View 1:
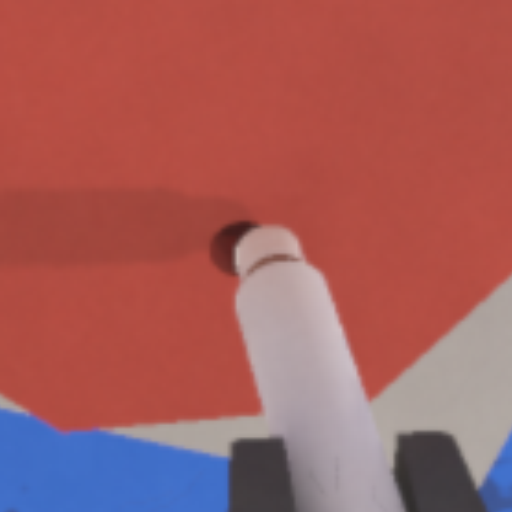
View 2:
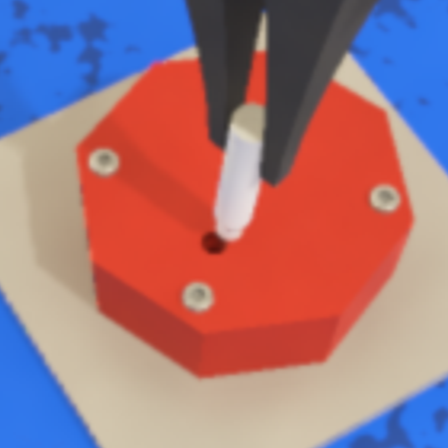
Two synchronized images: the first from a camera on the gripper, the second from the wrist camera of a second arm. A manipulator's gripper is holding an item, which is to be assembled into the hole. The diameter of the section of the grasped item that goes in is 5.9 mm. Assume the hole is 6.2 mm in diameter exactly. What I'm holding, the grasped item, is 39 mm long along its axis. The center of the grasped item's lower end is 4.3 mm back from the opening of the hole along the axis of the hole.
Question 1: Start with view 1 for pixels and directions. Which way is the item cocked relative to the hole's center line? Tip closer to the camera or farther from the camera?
closer

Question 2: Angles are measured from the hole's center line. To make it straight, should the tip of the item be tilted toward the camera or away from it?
The tip should be tilted 3° away from the camera.

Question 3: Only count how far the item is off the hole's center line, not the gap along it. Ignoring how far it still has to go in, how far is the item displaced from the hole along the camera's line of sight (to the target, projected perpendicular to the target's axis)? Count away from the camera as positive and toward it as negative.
-2.4 mm

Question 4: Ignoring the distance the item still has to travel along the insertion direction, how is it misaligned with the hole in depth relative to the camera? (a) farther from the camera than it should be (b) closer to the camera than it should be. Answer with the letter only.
b

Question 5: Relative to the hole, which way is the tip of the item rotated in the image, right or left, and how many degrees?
Left, 5 degrees
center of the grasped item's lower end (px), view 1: (266, 250)
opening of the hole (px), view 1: (242, 249)
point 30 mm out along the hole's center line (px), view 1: (270, 464)
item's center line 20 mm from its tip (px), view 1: (312, 398)
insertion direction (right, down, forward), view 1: [-0.01, -0.51, 0.86]
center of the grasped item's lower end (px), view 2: (229, 228)
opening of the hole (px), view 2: (214, 242)
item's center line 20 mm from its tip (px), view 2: (240, 179)
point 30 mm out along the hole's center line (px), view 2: (222, 155)
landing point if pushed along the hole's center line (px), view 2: (228, 239)
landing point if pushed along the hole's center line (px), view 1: (262, 224)
